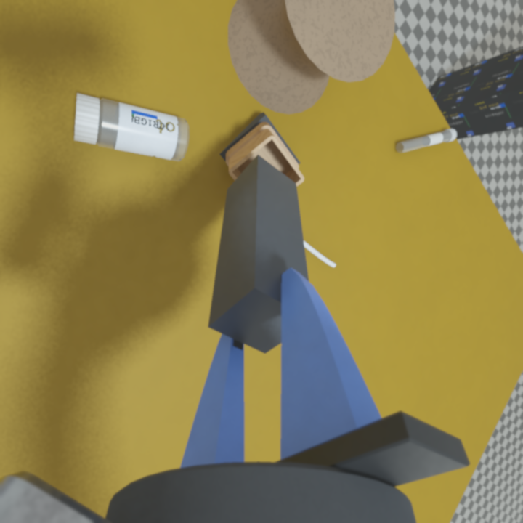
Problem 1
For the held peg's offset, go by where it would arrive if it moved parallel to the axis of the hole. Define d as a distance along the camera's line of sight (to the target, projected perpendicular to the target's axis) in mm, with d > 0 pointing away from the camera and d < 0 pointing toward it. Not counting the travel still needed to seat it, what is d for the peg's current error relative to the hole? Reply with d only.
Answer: 2.0

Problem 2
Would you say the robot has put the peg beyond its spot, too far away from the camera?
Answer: Yes

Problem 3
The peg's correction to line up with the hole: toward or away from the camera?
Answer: Toward

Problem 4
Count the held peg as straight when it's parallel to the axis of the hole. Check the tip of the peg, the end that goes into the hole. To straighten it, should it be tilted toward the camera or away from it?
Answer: Away from it

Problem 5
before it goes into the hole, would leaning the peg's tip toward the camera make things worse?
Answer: yes

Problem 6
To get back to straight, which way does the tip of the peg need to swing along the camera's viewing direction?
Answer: Away from the camera

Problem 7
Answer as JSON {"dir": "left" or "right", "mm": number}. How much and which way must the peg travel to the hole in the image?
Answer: {"dir": "right", "mm": 5.9}

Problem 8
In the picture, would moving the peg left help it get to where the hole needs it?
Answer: No

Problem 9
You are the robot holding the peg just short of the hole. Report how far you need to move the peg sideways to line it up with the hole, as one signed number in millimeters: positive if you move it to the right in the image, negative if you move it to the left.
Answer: +5.9 mm

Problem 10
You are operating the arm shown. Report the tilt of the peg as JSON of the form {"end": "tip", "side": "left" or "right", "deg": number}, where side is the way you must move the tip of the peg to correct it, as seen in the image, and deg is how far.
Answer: {"end": "tip", "side": "left", "deg": 9}

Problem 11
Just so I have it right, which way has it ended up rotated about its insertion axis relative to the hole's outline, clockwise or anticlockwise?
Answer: Anticlockwise

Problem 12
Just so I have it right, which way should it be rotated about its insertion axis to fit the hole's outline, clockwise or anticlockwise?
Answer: Clockwise
